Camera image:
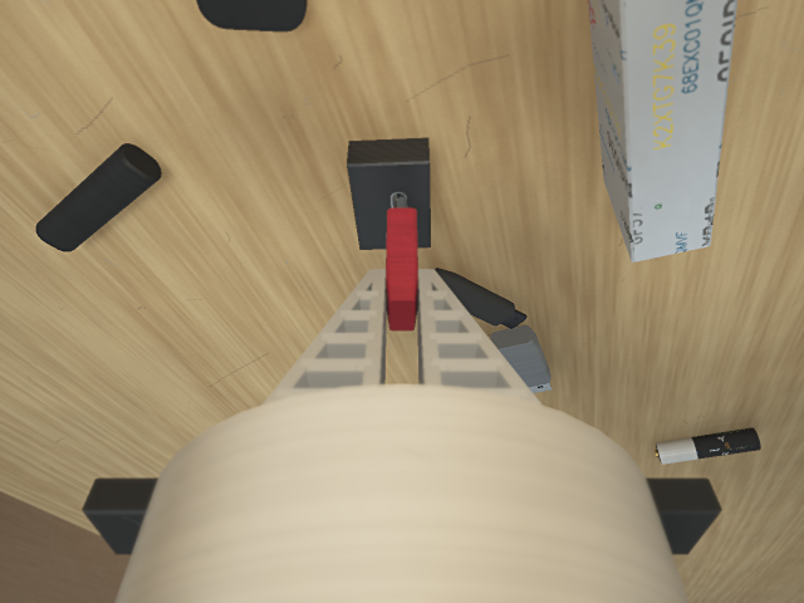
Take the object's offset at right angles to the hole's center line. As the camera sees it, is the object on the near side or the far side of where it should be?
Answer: the near side
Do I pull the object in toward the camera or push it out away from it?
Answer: Push it out away from the camera, 0.8 mm.
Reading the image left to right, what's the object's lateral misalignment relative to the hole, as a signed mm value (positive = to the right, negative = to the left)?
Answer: +0.7 mm
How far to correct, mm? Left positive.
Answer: 0.7 mm
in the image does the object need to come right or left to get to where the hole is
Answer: left
